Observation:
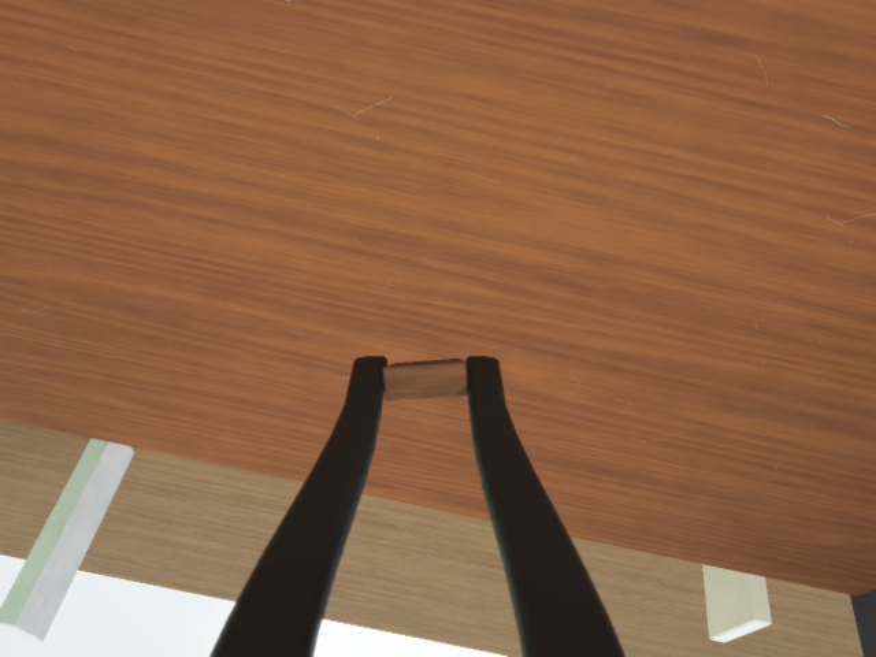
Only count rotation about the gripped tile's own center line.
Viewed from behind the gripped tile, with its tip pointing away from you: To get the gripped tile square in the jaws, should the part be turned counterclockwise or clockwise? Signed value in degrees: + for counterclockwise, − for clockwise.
-4
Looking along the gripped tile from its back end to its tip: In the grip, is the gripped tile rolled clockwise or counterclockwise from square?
counterclockwise
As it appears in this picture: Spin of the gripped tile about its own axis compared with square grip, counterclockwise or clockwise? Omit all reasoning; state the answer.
counterclockwise
